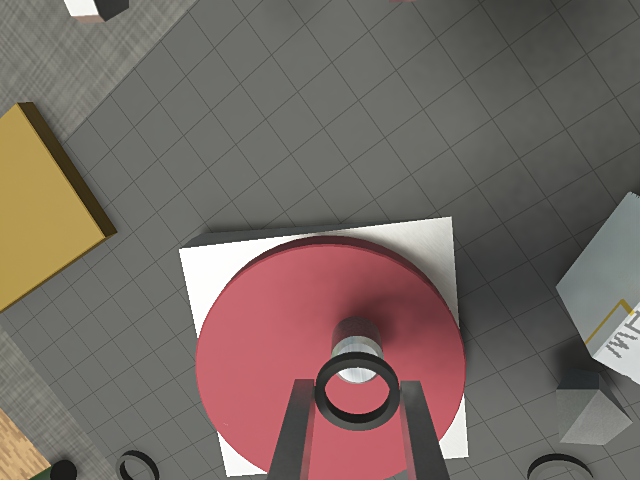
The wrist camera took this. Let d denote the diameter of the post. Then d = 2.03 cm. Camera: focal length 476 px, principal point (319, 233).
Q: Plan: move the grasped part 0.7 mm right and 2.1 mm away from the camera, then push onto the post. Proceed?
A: Not yet. Swing the grasped part's rear end 4 degrees toward the camera, pivoting on its leading end. Then make that move, and slide it straight on.

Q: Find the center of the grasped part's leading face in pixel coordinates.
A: (357, 387)

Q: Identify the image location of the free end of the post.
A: (357, 363)

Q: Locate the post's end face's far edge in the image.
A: (358, 382)

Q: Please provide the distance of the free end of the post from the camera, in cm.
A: 18.6 cm

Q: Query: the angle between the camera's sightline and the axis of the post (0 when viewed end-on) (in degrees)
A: 29 degrees

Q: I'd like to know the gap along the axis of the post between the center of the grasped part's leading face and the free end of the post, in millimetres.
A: 19.8 mm

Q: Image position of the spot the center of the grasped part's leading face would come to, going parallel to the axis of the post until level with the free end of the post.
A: (355, 357)
